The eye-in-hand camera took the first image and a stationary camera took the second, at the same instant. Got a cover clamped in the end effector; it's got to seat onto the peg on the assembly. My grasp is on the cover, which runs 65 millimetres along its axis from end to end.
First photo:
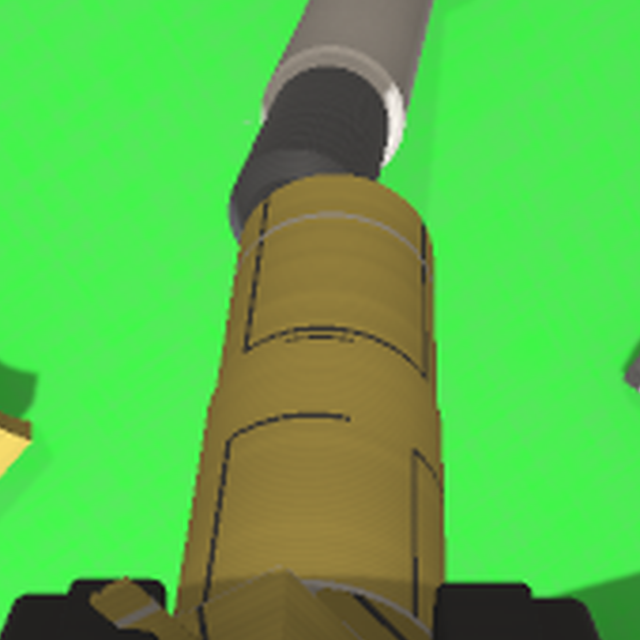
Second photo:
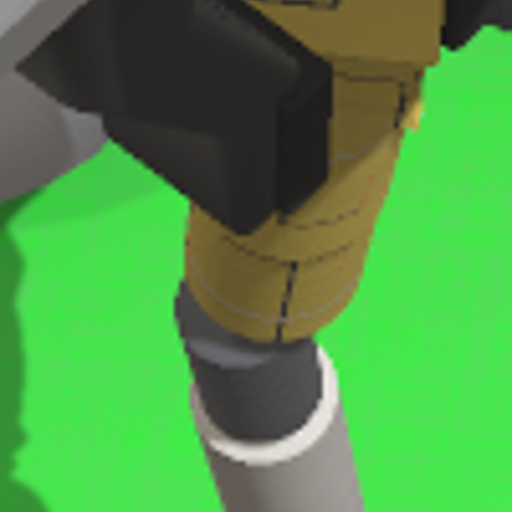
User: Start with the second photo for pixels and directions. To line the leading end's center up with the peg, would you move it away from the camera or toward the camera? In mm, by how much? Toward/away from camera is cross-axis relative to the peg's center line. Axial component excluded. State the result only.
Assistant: toward, 2 mm

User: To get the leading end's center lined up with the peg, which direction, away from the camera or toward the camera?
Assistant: toward

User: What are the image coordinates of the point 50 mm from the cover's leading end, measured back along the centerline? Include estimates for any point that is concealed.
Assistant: x=313, y=64

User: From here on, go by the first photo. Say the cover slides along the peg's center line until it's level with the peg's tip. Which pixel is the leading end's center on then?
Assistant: x=341, y=240

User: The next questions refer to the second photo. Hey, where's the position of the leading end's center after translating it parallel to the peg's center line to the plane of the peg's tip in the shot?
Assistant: x=276, y=272

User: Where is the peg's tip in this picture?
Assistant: x=238, y=298

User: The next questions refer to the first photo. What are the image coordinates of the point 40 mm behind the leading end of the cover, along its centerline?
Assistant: x=314, y=568

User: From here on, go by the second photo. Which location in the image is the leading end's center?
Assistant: x=273, y=258

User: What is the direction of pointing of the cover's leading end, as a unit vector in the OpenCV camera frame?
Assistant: [-0.23, 0.39, 0.89]

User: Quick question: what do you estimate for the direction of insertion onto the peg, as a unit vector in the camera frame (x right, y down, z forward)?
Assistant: [-0.07, 0.42, 0.91]

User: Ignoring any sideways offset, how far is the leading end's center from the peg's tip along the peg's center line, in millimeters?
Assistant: 4 mm

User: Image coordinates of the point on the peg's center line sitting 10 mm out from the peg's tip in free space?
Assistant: x=228, y=262

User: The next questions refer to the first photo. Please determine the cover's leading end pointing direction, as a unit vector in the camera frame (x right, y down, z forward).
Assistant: [0.06, -0.68, 0.73]

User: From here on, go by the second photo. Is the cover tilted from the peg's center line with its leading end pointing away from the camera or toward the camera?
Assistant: away

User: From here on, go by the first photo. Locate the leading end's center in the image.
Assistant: x=335, y=258

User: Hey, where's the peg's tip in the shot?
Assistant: x=293, y=225

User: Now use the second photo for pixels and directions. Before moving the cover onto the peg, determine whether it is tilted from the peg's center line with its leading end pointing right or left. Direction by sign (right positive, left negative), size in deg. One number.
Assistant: -9

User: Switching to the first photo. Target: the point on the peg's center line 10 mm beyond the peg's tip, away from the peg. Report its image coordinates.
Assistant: x=277, y=271
